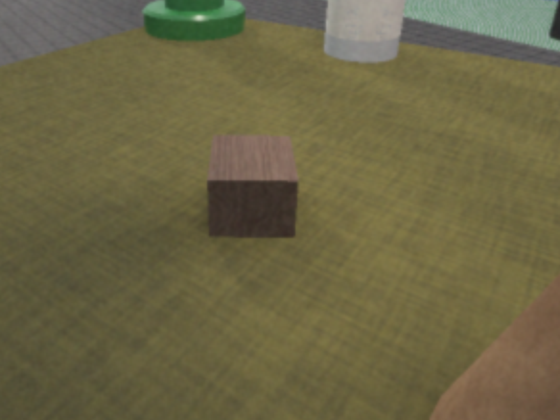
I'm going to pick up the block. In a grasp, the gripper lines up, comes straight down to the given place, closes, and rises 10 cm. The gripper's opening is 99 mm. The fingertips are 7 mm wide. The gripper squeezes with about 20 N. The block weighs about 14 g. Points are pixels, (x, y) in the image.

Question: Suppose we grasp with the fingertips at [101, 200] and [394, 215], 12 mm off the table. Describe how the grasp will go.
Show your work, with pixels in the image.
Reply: Way in: clear.
The fingers overlap it by 11 mm from their tips.
Width at the pads: 29 mm
Once gripped, the pads press on it head-on.
Weight: about 14 g
Center of mass: [251, 183], 16 mm horizontally from the middle of where it's gripped
The pads can hold that.
Answer: It's held firmly, and lifts cleanly.
